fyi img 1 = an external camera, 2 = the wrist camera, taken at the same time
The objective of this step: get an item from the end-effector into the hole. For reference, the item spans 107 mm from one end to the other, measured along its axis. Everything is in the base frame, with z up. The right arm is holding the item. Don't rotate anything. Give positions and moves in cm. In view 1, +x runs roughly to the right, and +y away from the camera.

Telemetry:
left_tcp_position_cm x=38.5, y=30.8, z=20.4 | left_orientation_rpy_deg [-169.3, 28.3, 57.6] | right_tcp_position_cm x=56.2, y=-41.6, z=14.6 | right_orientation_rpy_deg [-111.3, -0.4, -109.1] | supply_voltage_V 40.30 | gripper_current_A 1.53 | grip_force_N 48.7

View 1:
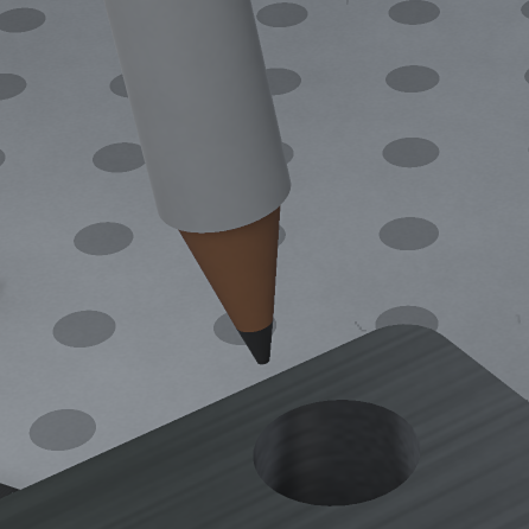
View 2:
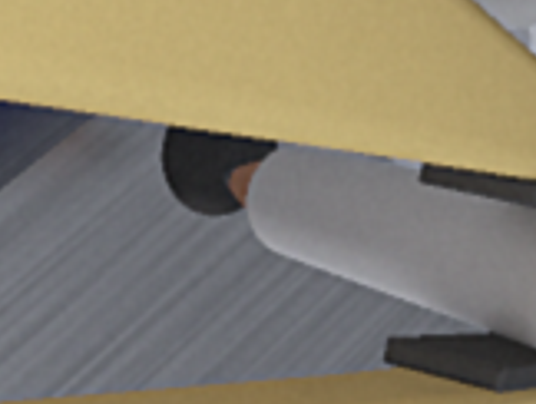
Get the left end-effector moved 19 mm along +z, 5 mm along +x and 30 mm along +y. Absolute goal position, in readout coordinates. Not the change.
x=39.0, y=33.8, z=22.3
